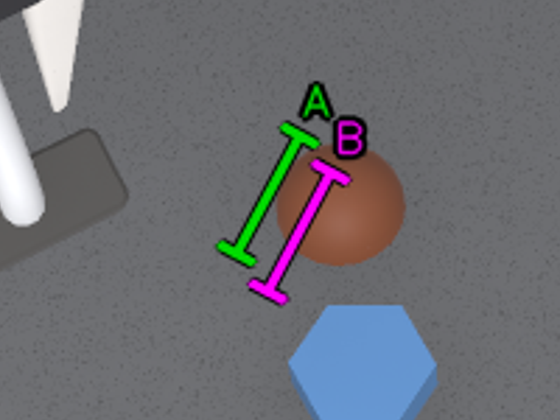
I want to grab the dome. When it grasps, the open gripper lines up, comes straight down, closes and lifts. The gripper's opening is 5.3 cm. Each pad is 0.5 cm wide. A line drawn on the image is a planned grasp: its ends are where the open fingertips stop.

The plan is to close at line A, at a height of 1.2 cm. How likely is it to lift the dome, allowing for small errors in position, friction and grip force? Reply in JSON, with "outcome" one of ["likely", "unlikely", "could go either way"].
{"outcome": "unlikely"}
